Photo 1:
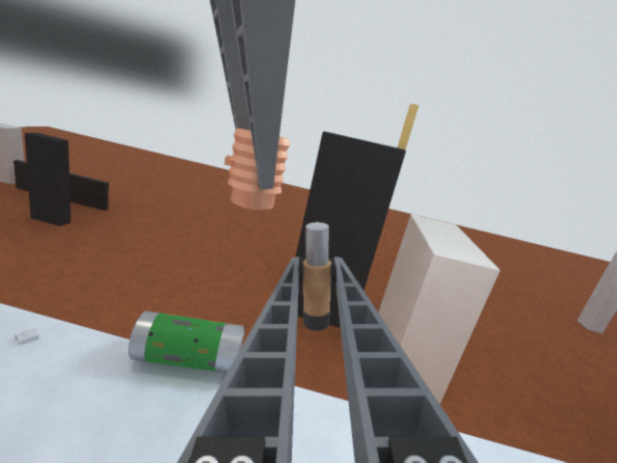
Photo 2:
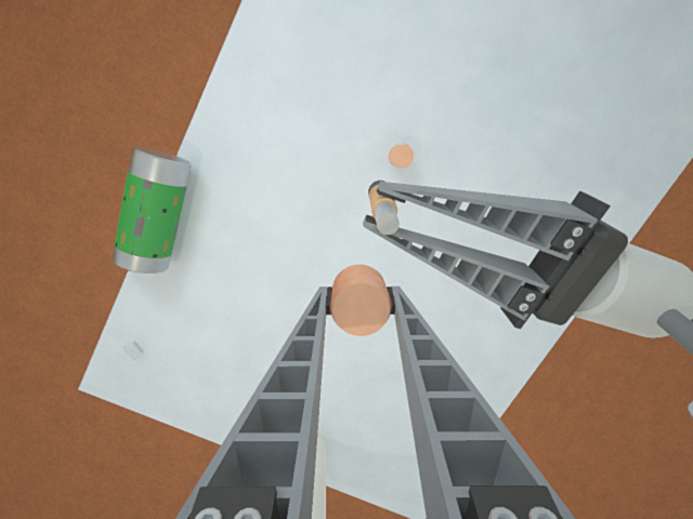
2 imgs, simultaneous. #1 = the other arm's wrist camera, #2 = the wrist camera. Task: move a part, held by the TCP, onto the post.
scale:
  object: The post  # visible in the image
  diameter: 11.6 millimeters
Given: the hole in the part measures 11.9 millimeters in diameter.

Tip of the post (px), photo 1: (317, 226)
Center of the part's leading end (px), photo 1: (252, 203)
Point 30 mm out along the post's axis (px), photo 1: (318, 167)
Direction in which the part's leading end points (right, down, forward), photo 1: [-0.20, 0.94, 0.28]
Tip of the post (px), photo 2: (388, 224)
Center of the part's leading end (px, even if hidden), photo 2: (358, 284)
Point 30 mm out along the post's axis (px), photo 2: (394, 249)
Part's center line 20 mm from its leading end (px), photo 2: (359, 298)
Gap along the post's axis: 10.8 mm
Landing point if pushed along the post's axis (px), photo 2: (358, 274)
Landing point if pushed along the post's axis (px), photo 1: (253, 223)

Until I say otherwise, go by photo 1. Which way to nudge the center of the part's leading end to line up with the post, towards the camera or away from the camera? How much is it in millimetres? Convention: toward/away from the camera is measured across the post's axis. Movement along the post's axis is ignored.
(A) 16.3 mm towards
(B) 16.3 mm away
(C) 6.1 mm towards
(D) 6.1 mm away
C

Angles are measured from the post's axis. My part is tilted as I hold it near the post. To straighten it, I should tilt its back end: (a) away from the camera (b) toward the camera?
b

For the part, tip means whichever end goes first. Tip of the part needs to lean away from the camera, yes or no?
Yes

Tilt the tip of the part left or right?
Right

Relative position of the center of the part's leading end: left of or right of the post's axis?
Left

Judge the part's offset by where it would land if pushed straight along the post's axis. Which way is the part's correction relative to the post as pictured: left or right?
Right

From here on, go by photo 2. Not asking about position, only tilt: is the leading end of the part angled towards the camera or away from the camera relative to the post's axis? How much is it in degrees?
12° away

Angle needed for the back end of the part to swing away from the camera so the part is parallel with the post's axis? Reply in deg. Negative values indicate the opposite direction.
+12

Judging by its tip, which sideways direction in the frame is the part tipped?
Left

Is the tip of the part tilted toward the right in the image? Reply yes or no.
no
